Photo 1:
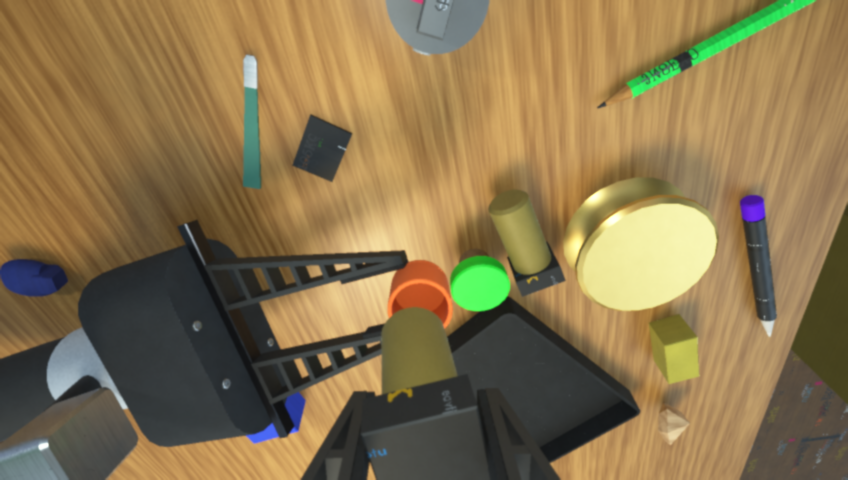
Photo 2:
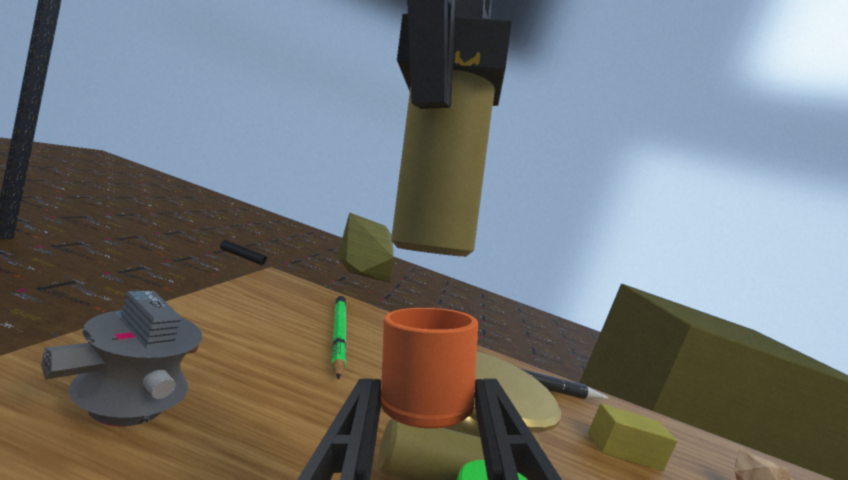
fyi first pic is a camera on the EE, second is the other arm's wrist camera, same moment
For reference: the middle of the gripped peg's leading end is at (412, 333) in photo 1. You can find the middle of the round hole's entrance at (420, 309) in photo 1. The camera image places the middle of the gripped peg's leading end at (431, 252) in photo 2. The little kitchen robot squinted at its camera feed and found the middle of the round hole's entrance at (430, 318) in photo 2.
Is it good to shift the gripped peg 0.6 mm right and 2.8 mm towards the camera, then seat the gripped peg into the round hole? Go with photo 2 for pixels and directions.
No. That move goes the wrong way. Tilt the gripped peg's back end 5° left and 4° towards the camera, pivoting on its tip. Move the gripped peg 0.6 mm right and 2.8 mm away from the camera. Then push it straight in.
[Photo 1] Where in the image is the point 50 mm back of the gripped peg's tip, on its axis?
(426, 431)
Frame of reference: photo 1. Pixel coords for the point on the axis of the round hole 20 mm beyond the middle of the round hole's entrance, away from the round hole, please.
(420, 332)
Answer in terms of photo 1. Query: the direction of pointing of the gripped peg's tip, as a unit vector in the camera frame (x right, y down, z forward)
[-0.10, -0.32, 0.94]
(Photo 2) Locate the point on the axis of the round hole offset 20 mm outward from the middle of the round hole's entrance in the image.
(433, 251)
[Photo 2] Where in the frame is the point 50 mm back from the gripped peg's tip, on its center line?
(453, 80)
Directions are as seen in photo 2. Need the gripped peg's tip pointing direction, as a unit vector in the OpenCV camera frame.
[-0.13, 0.99, 0.00]
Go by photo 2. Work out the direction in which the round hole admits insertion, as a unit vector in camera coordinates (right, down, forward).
[-0.04, 1.00, 0.06]
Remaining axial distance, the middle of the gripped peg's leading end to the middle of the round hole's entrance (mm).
20.1 mm
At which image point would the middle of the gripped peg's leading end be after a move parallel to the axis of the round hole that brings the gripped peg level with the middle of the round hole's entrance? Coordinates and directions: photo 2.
(428, 320)
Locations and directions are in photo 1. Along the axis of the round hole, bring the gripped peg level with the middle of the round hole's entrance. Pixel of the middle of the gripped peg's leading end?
(413, 310)
